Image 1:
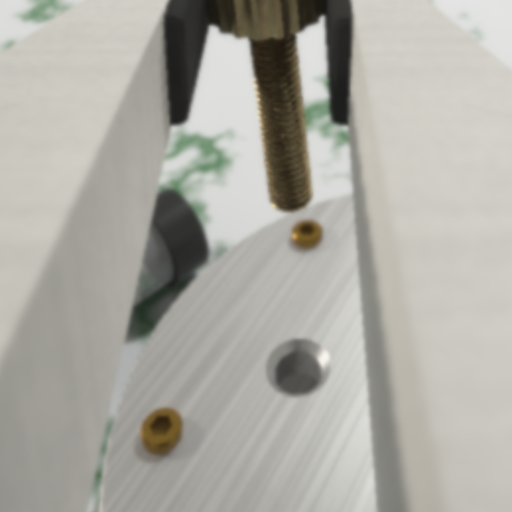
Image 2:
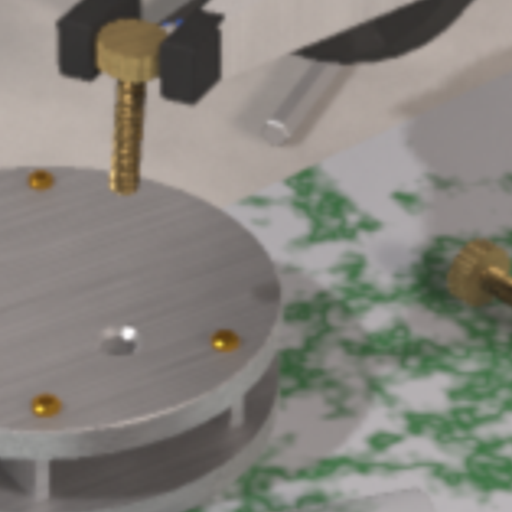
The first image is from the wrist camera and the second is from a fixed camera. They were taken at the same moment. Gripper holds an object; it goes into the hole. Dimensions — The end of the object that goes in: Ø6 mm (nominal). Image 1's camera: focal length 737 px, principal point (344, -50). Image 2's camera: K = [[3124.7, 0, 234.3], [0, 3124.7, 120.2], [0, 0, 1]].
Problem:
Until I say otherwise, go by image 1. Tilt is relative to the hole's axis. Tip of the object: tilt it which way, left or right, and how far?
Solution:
4° to the left

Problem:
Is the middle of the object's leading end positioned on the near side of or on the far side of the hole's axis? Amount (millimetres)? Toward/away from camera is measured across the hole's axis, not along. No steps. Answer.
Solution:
2 mm to the near side

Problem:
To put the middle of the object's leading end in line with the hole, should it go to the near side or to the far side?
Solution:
far side

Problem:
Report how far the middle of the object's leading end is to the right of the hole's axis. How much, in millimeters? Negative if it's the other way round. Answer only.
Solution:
0
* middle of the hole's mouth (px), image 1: (298, 366)
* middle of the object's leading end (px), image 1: (291, 198)
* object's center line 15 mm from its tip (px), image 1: (280, 104)
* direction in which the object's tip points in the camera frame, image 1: [0.06, 0.92, 0.40]
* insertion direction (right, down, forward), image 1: [0.00, 0.92, 0.40]
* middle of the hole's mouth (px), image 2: (118, 341)
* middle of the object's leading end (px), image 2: (124, 187)
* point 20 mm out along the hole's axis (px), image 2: (118, 257)
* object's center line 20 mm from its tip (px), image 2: (130, 100)
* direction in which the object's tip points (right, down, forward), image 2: [-0.08, 0.84, 0.53]
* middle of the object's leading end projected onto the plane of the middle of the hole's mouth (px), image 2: (123, 336)
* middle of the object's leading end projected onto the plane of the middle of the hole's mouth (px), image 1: (297, 378)

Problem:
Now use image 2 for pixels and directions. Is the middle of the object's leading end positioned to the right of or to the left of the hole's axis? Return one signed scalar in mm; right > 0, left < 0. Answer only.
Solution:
1

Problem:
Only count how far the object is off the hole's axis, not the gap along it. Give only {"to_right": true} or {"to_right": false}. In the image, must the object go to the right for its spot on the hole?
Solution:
{"to_right": false}

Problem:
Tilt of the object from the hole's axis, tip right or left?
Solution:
left

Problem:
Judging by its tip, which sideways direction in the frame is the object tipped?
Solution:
Left

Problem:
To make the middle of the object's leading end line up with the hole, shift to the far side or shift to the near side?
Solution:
near side

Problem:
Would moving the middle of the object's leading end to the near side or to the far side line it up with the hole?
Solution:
near side
